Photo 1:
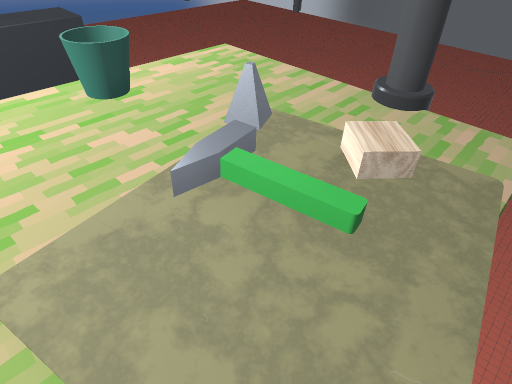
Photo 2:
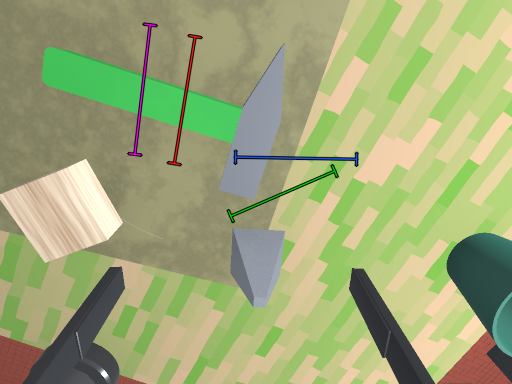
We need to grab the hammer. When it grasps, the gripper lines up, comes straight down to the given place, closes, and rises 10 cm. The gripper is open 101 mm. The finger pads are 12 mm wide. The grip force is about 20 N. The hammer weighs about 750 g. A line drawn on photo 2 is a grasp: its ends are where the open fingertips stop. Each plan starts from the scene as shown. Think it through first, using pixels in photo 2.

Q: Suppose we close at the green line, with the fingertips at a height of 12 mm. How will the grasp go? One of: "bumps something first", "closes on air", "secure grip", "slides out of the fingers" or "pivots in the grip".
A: Open fingertips: (230, 216) and (334, 171)
Way in: clear.
Between the pads: nothing. They close 6 mm to the side of it.
Answer: closes on air

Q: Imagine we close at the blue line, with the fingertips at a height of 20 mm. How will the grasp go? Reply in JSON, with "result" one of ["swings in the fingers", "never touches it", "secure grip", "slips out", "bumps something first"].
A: Open fingertips: (235, 157) and (356, 159)
Way in: a finger hits the hammer at (234, 166).
Answer: {"result": "bumps something first"}
